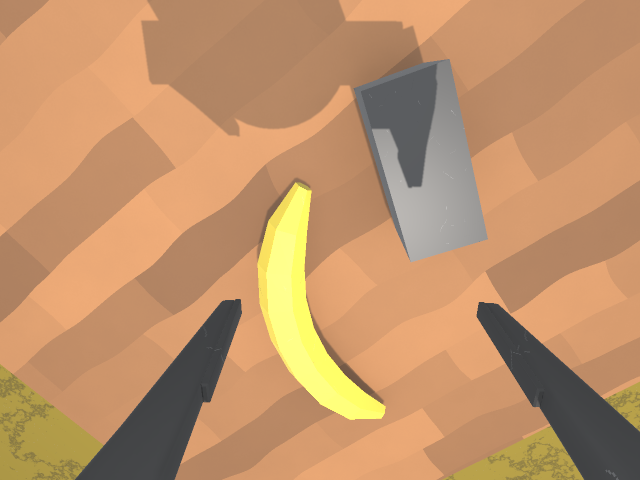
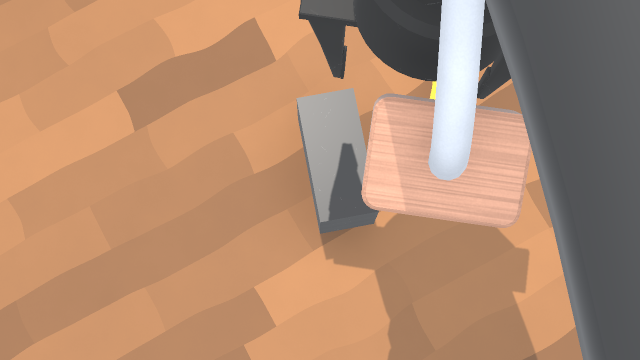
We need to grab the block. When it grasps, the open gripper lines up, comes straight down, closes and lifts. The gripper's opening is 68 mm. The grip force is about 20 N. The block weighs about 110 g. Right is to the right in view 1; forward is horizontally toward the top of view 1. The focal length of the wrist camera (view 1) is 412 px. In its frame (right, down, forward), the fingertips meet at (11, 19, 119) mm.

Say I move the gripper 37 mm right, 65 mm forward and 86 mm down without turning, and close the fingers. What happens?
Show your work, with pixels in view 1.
Open fingertips: (357, 69) and (518, 70)
Their height above the table: 23 mm
Way in: clear.
The fingers overlap it by 21 mm from their tips.
They only catch its edge, so the first finger pushes it aside.
Answer: A finger catches its edge, and pushes it aside.

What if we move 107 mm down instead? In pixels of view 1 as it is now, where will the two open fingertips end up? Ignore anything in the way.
(280, 201) and (408, 202)

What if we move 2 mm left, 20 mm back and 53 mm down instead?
(264, 282) and (424, 284)

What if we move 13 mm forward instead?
(238, 266) and (483, 269)

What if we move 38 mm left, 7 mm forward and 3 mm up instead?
(100, 290) and (345, 293)

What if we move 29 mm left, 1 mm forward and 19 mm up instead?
(111, 340) and (385, 343)

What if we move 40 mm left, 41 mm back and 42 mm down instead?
(172, 337) and (332, 339)
